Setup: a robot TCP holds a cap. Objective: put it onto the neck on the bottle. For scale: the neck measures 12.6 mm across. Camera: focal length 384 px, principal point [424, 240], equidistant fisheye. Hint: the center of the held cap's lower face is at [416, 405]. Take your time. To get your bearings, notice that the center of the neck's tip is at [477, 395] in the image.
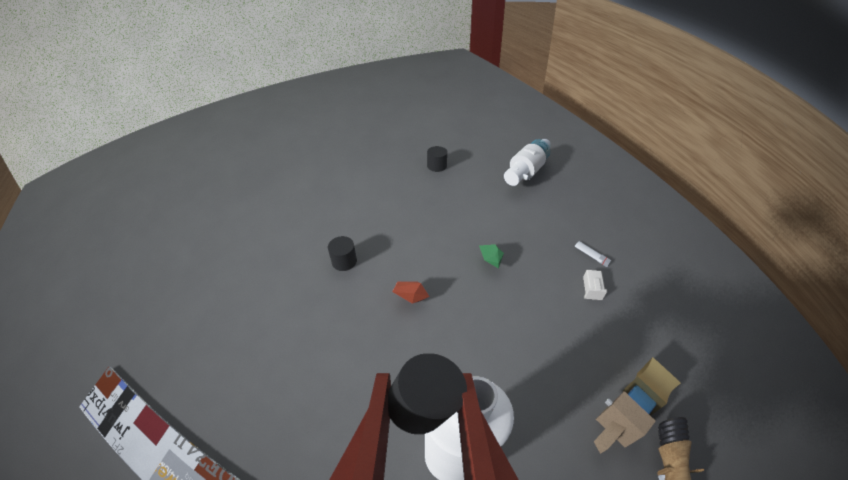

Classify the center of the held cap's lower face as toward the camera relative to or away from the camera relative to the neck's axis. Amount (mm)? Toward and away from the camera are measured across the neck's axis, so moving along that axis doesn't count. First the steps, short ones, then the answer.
Leading end at [416, 405], neck at [477, 395]
Gap along the axis ≈ 5.8 mm
Pushed straight on, it lands at [416, 411]
Its miss has a component of 24.9 px toward the camera
Scale that way ≈ 3.14 px/mm
Offset = 24.9 / 3.14 = 7.9 mm
Answer: toward, 7.9 mm

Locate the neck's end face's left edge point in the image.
[456, 392]

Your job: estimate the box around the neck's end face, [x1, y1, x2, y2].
[456, 376, 498, 414]

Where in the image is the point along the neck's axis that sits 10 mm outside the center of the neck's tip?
[481, 382]

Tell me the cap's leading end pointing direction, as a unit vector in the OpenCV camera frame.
[-0.28, 0.66, 0.70]

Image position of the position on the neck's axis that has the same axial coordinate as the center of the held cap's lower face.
[479, 387]
